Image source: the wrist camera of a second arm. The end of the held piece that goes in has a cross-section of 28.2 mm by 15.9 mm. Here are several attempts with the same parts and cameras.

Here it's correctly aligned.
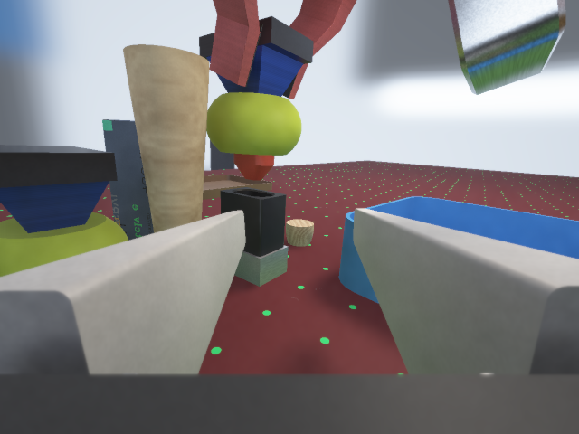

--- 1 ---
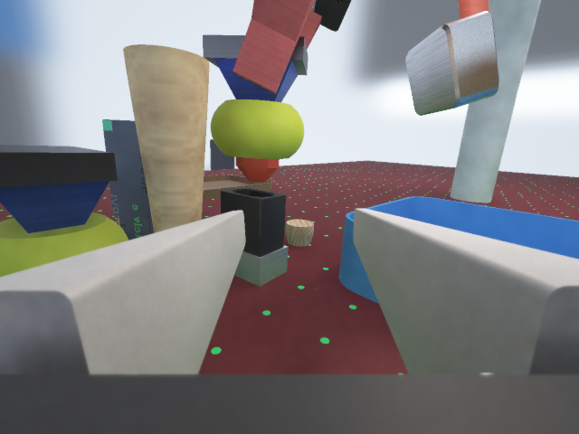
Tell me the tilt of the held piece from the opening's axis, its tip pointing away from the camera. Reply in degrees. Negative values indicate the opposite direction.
1

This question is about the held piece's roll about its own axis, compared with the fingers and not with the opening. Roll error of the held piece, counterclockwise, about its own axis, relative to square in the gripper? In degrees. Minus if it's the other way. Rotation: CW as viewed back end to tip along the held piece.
-7

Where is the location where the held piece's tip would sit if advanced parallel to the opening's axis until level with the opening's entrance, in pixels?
(256, 190)

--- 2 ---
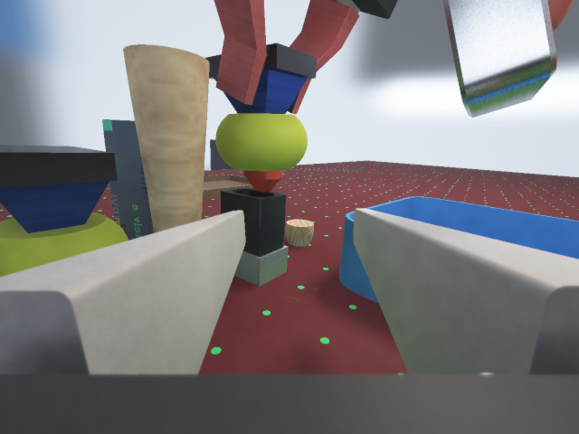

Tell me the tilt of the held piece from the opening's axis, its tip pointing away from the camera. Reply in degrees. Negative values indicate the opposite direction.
3

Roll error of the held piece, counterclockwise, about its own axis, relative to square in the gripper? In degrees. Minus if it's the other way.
-2

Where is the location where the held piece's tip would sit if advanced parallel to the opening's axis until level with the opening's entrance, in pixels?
(263, 191)

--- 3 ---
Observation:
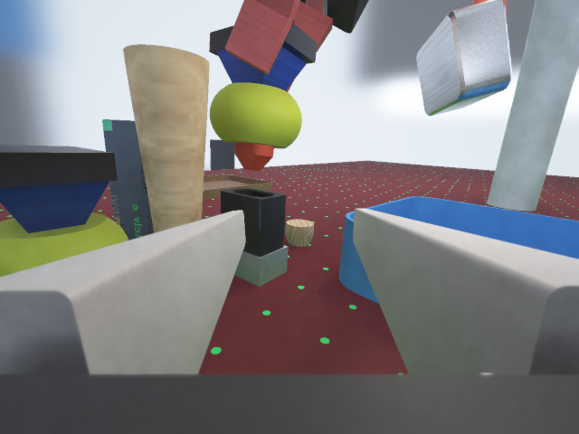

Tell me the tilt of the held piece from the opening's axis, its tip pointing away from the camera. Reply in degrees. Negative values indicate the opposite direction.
-4

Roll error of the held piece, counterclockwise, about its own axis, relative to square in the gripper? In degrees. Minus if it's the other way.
-30

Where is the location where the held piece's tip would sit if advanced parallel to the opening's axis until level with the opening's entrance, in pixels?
(251, 191)

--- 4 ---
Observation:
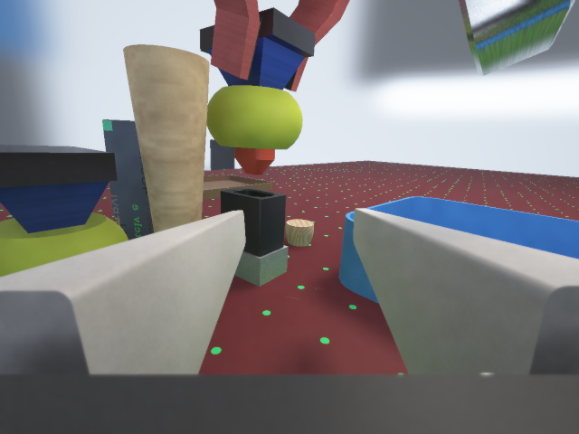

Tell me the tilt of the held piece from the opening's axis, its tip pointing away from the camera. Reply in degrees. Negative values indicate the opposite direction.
0

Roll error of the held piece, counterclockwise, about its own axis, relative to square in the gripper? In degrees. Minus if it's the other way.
0

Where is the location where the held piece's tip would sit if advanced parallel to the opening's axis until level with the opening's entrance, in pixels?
(253, 192)

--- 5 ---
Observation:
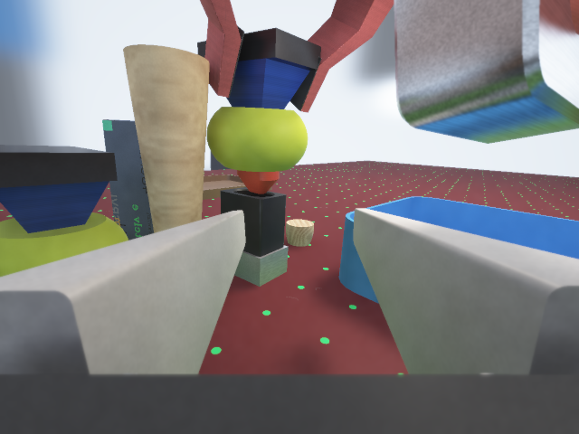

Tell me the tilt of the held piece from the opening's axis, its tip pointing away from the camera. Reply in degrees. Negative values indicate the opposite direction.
5

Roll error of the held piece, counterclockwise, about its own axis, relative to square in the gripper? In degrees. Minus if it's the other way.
18

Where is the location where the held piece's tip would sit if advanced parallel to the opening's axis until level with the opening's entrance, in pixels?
(257, 194)

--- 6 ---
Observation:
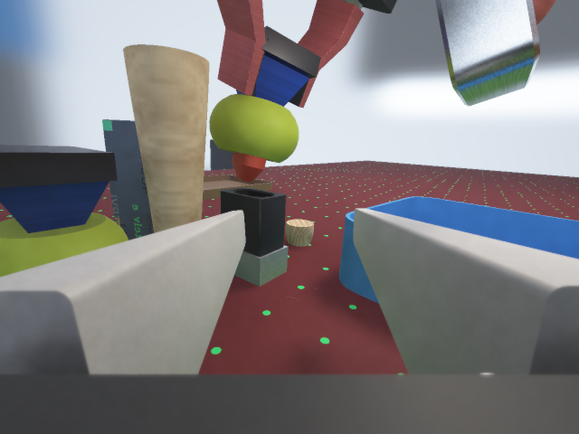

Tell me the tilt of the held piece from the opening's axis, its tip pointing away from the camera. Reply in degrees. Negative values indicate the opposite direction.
-4

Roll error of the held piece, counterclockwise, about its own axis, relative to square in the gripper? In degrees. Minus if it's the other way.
-21

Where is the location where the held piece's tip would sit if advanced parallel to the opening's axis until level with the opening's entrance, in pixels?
(244, 190)

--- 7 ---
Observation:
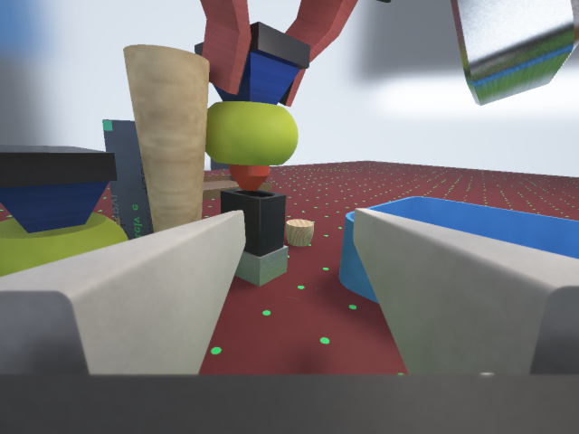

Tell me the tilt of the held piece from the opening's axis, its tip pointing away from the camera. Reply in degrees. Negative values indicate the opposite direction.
0

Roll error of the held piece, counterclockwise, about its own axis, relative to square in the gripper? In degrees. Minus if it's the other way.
-6

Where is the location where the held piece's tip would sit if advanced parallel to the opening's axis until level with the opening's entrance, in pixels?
(248, 194)
